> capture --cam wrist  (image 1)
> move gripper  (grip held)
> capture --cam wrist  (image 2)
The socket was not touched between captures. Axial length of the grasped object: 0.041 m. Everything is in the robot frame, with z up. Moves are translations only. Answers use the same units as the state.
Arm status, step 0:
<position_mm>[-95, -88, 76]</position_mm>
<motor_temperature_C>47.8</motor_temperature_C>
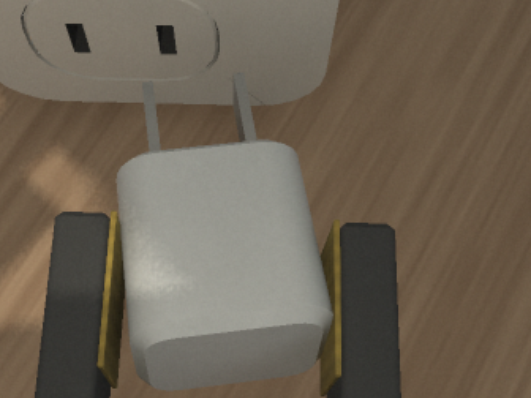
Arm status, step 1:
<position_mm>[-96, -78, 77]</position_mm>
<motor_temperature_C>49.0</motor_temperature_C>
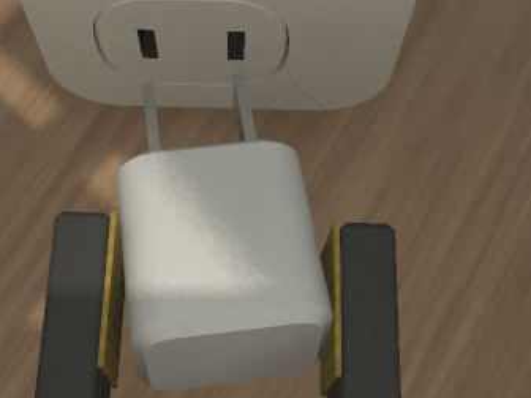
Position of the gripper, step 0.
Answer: [-95, -88, 76]
